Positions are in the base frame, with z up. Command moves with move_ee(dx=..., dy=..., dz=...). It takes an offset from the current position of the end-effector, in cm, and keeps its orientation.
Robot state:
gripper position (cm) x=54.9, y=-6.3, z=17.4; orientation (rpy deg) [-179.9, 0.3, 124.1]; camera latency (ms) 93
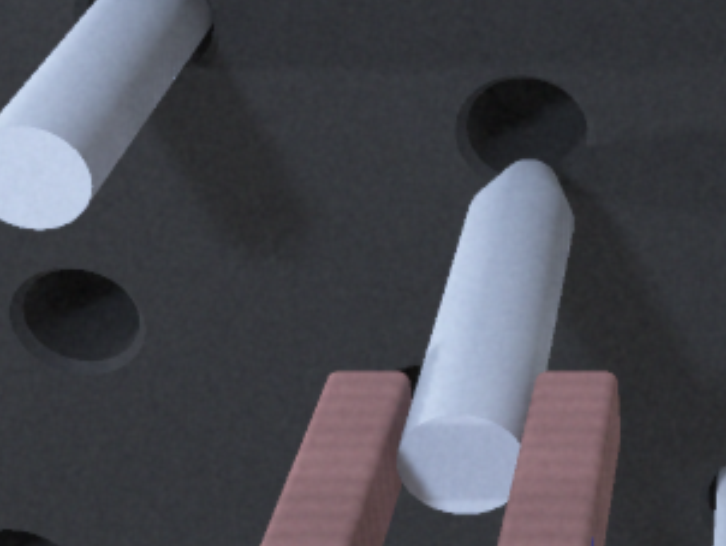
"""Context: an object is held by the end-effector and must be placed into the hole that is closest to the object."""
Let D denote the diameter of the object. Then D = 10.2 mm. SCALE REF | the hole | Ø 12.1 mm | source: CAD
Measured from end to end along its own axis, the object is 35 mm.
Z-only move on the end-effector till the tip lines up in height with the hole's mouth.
move_ee(dx=0.0, dy=0.0, dz=-0.2)
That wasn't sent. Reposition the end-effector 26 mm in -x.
move_ee(dx=-2.6, dy=0.0, dz=0.0)
